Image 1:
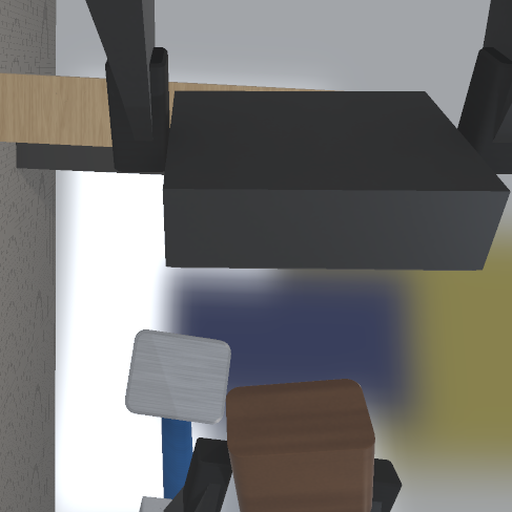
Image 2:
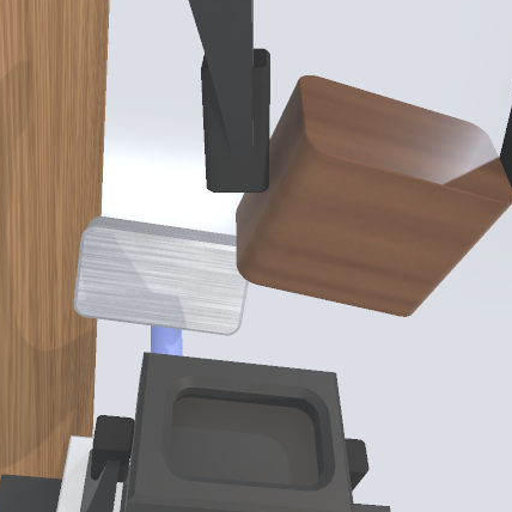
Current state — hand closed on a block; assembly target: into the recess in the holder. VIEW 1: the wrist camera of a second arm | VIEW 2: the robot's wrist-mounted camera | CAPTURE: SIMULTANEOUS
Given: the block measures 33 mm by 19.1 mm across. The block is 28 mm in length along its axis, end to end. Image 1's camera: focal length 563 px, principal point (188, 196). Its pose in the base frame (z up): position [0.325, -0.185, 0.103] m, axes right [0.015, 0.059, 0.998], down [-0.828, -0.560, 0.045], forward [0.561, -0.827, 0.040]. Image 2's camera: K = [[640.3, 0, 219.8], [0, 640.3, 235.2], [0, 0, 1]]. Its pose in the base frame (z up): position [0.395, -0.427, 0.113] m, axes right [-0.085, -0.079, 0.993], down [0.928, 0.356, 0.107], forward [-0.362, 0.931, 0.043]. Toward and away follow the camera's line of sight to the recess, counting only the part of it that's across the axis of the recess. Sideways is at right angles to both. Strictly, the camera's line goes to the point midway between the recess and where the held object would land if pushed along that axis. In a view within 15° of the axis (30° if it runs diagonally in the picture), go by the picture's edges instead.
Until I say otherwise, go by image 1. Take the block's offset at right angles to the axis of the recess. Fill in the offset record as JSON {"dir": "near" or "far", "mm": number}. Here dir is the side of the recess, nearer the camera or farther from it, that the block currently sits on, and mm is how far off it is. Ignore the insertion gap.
{"dir": "near", "mm": 4.2}
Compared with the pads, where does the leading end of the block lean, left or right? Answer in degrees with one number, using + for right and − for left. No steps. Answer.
-20
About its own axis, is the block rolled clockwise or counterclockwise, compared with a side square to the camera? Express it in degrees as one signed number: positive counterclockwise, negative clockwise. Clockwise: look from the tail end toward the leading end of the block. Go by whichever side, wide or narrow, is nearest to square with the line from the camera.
-4
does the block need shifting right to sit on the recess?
no
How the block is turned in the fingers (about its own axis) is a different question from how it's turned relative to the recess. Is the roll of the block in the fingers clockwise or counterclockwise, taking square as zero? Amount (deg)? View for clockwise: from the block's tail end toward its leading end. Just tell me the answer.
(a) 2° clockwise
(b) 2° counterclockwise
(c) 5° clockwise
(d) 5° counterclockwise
b
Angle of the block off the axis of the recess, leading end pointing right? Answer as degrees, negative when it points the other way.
-8
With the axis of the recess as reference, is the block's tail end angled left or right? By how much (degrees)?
8° right
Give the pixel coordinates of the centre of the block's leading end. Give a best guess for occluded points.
(296, 415)
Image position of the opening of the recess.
(310, 207)
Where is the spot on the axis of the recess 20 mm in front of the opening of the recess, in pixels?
(300, 287)
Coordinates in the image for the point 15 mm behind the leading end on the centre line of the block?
(299, 453)
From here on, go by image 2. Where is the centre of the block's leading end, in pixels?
(324, 258)
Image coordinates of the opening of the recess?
(249, 430)
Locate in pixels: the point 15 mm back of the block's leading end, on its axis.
(363, 199)
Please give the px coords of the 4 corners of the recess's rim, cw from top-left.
(175, 380), (319, 395), (329, 484), (168, 470)
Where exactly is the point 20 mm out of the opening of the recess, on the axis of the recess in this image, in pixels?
(268, 386)
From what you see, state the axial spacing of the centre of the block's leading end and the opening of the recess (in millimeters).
55.6
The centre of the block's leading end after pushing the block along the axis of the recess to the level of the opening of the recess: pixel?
(256, 412)
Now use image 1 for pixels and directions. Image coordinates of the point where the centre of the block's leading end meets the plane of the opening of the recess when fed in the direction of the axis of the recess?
(325, 222)
